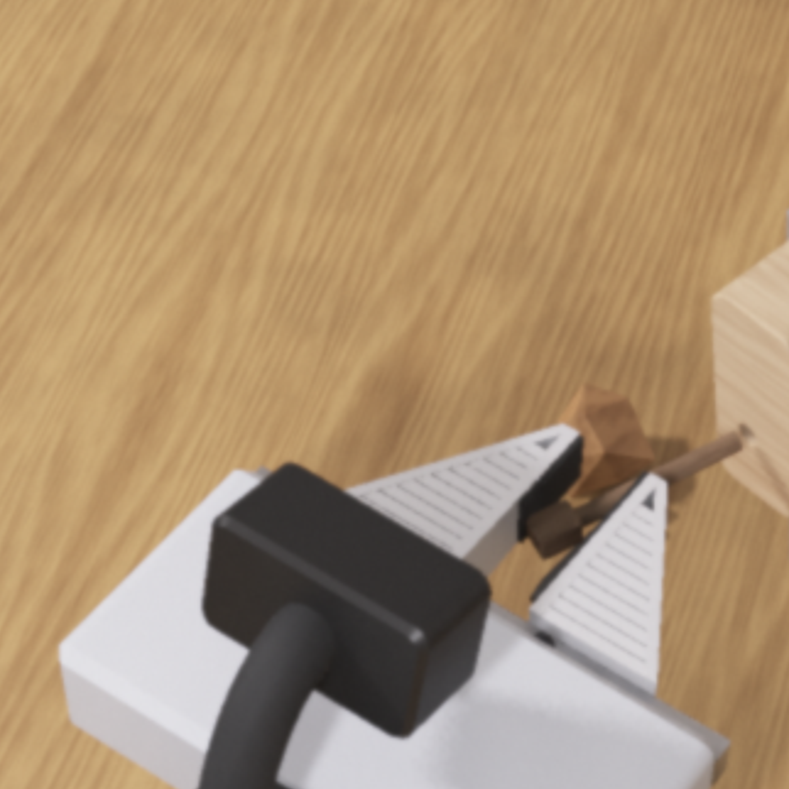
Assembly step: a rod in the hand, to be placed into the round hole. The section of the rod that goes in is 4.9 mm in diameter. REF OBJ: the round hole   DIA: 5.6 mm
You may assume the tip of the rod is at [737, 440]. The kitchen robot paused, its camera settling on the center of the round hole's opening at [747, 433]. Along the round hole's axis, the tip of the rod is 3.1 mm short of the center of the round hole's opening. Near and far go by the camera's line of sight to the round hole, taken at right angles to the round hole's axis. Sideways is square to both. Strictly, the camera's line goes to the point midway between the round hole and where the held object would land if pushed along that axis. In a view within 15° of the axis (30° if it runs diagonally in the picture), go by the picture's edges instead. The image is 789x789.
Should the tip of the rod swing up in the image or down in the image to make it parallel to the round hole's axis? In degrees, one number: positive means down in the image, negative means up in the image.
-11
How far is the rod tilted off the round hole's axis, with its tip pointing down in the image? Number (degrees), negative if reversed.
11
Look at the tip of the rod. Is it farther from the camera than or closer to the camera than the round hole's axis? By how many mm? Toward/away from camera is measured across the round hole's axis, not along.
0.2 mm closer
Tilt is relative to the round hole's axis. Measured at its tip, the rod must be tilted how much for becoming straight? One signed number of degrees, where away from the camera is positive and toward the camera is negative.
+9°
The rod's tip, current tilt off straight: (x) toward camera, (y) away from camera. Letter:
x
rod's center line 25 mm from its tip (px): [640, 487]
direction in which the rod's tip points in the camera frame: [0.84, -0.41, 0.36]
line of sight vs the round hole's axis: 64 deg
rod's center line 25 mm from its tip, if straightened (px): [657, 502]
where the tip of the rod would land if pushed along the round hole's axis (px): [747, 433]
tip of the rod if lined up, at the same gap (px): [737, 441]
